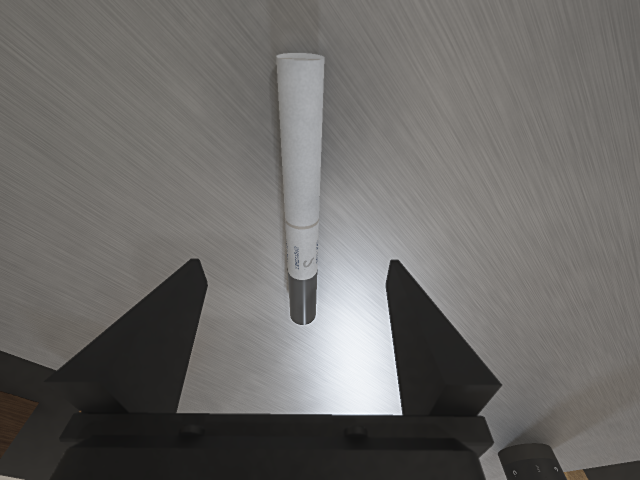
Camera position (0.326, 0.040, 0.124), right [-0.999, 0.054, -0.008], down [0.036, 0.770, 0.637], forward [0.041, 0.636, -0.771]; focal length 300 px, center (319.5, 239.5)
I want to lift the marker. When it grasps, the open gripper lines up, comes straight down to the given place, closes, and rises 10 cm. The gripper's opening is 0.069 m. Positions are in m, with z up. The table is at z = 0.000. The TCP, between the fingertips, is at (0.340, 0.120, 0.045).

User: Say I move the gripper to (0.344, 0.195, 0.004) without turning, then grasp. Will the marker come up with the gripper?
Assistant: Yes

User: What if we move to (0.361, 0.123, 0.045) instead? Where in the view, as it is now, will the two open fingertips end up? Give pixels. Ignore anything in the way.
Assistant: (154, 278) and (333, 279)

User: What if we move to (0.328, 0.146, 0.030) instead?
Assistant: (256, 286) and (404, 287)
